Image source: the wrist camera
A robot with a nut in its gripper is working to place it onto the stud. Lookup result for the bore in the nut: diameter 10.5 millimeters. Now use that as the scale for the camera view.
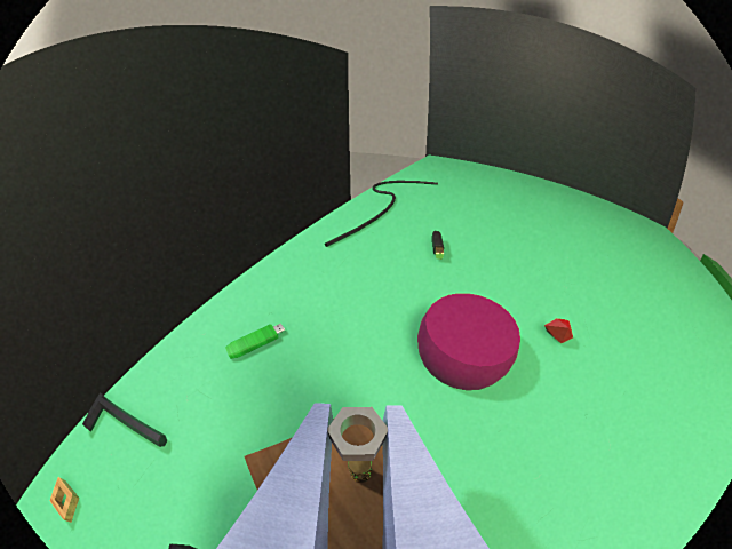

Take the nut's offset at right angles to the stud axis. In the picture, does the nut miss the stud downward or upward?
It misses upward in the picture.
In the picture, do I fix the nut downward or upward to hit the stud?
Fix it downward in the picture.
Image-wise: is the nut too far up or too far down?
Too far up
